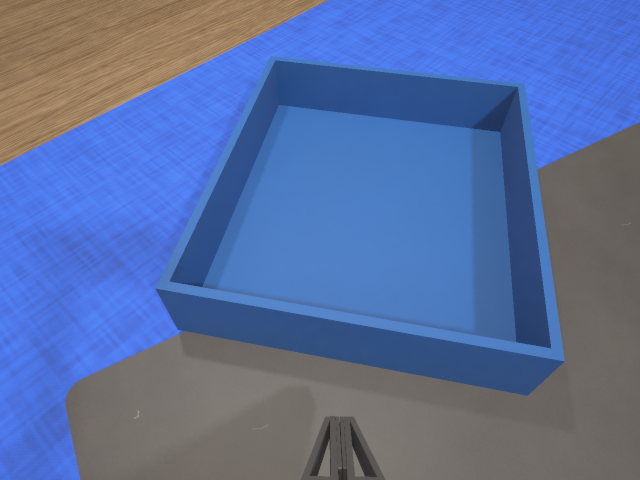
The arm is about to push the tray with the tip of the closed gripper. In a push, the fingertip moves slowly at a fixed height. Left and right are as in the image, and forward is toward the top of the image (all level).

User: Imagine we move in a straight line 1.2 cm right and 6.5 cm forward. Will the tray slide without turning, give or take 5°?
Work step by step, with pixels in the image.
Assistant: The push goes from (339, 425) to (364, 262).
In the image, it goes mostly up.
The center of mass is at (371, 200). Projected to the push's height, it's at (375, 176).
The push's line passes through the center of mass.
Pushing up, through the center of mass, slides it with almost no turn.
Answer: Yes.
